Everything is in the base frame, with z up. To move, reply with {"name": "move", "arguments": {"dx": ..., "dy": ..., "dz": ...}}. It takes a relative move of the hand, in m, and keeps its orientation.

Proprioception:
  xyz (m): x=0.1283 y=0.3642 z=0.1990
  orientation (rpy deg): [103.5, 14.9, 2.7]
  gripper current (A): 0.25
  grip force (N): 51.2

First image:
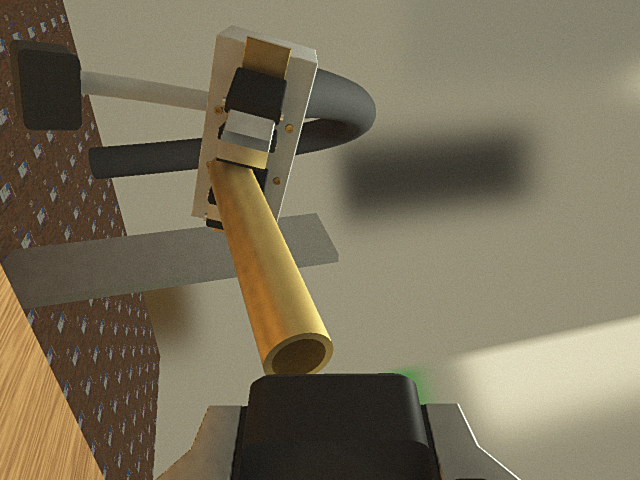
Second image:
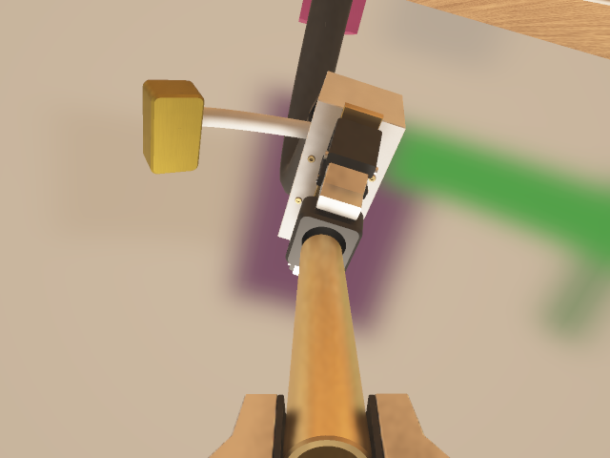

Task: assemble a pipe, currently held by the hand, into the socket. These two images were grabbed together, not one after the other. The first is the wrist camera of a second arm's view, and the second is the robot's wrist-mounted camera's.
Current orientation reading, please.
[103.5, 14.9, 2.7]
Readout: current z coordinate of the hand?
0.1990
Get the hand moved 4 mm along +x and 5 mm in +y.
{"name": "move", "arguments": {"dx": 0.0040, "dy": 0.0050, "dz": 0.0000}}
